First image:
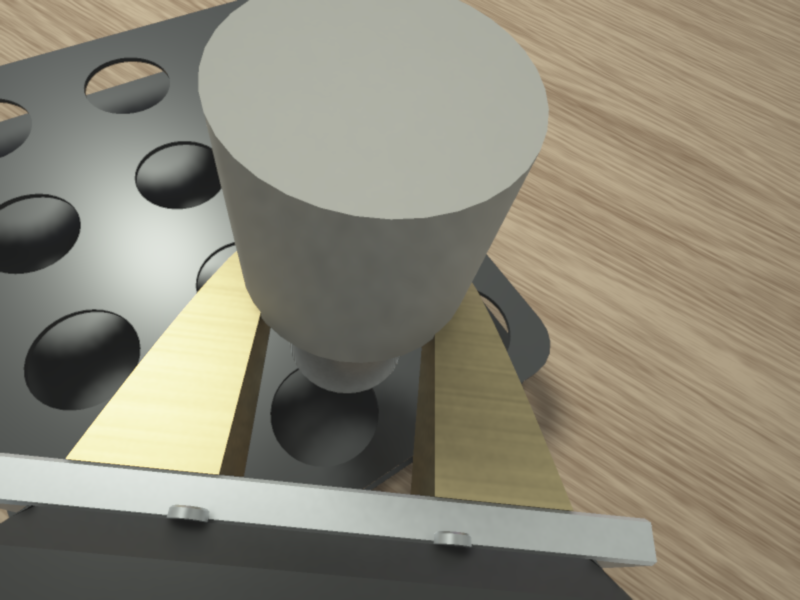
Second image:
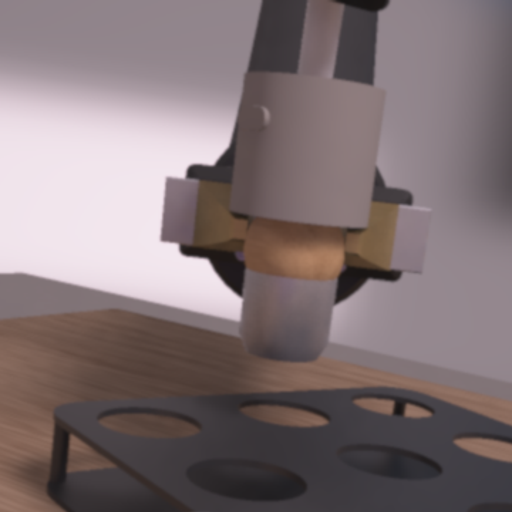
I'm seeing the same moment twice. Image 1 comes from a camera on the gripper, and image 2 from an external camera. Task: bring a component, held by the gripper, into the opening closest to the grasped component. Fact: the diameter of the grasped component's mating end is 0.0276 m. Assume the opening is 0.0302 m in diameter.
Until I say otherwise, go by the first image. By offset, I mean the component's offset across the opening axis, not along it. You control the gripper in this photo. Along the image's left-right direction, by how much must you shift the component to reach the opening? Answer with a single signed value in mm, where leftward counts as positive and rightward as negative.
+4.5 mm
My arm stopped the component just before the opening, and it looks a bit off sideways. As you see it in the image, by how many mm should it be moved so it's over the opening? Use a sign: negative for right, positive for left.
+4.5 mm
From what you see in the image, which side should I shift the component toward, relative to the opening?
The left
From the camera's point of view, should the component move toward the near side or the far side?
Toward the near side.
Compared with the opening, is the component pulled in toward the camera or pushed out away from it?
Pushed out
